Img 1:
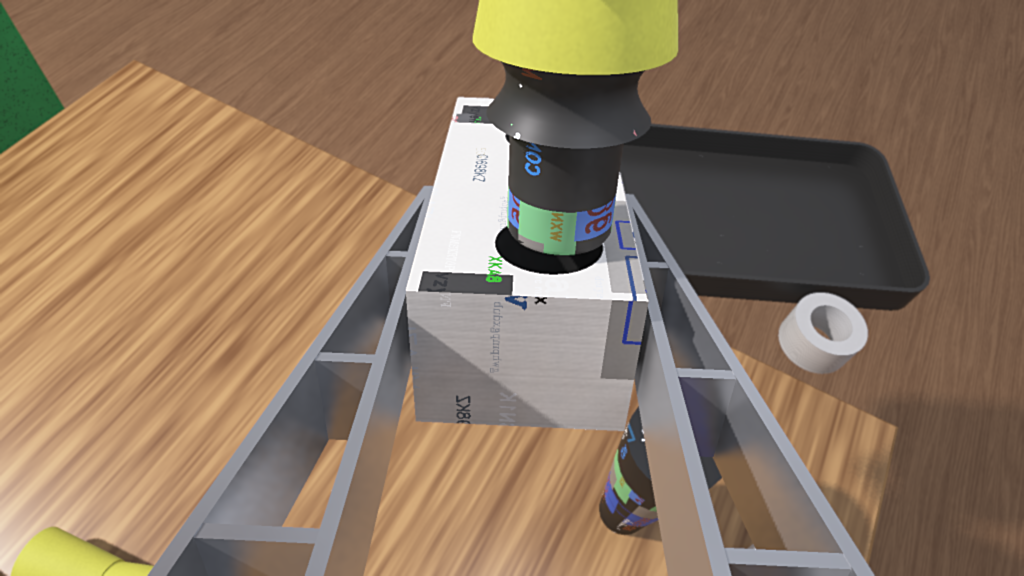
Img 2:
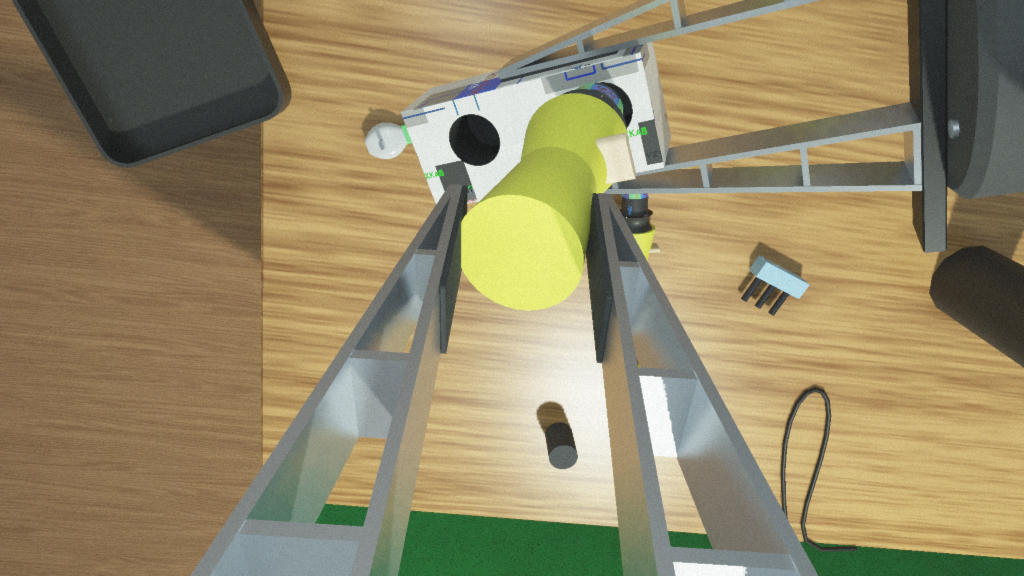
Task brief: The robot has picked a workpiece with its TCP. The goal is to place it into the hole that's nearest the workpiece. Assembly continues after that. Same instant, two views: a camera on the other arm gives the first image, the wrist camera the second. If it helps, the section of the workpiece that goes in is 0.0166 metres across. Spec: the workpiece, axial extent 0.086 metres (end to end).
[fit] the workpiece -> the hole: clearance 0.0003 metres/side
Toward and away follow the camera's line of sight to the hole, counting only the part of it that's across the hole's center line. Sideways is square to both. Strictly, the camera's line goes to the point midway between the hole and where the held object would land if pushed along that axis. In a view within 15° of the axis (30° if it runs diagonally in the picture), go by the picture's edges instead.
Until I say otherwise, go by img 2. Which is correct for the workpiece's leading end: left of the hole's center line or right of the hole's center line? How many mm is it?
left, 2.3 mm
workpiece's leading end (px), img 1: (558, 227)
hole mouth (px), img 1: (548, 244)
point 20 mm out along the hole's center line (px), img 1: (557, 123)
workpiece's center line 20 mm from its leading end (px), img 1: (569, 106)
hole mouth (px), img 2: (603, 111)
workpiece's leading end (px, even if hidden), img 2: (594, 110)
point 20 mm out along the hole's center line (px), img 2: (591, 135)
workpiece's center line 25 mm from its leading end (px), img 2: (578, 140)
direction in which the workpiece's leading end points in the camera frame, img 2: [0.27, -0.54, 0.80]
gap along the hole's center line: 2.0 mm
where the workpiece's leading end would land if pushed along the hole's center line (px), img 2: (596, 108)
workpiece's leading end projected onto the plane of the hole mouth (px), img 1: (557, 238)

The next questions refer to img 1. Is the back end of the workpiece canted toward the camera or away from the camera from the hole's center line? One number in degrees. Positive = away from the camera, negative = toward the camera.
0
